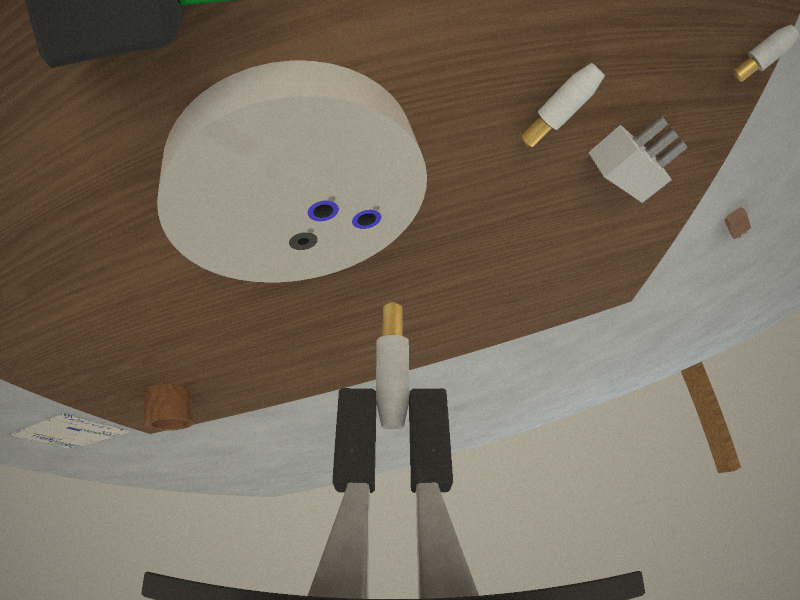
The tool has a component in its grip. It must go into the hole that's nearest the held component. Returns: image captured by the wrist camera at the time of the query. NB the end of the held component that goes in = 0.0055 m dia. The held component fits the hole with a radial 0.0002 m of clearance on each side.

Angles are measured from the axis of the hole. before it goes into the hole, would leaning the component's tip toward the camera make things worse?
no
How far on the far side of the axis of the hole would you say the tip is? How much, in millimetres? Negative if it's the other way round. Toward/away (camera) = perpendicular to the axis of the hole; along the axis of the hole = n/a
4.1
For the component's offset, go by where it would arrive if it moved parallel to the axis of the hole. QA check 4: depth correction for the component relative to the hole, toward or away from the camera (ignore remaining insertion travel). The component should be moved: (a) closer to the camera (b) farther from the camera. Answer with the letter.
a
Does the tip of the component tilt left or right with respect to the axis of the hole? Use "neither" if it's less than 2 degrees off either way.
right
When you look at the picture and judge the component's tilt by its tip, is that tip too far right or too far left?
The tip is too far right.
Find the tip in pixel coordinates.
(392, 305)
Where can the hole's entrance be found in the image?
(366, 219)
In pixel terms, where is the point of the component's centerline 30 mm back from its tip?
(392, 409)
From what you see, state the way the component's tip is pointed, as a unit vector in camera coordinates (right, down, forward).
[-0.01, -0.88, 0.47]
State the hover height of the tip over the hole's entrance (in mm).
28.5 mm
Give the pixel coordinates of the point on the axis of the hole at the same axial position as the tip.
(387, 299)
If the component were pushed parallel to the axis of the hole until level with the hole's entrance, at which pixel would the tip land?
(371, 226)
